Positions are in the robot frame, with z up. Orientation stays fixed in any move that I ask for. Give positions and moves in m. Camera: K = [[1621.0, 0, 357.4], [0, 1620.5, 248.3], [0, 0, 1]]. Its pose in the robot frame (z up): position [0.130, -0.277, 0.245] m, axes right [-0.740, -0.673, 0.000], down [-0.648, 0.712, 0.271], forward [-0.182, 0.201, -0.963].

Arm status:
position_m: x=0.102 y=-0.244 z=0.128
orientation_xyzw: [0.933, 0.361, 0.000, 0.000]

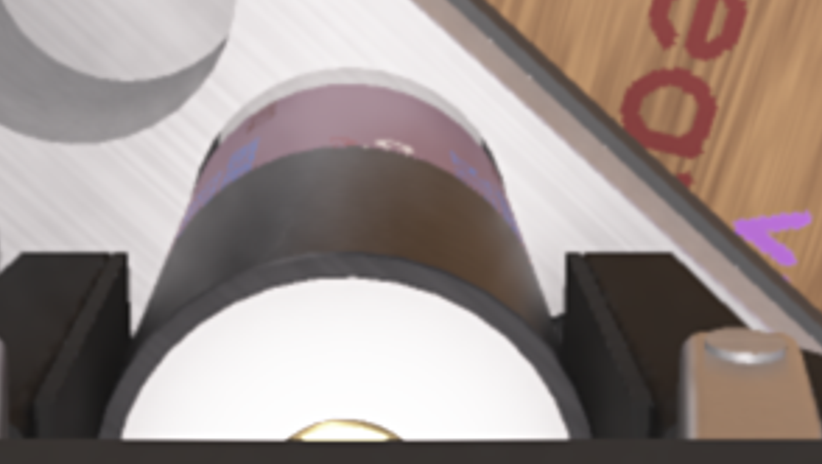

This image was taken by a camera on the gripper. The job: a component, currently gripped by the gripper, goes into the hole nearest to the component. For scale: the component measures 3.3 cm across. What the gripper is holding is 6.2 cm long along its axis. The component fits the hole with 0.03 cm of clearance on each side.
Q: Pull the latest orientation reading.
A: [0.933, 0.361, 0.000, 0.000]
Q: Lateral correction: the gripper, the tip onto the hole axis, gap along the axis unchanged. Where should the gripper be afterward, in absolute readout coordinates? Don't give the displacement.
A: x=0.102 y=-0.244 z=0.128
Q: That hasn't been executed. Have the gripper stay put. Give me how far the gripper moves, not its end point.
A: x=0.000 y=0.000 z=0.000
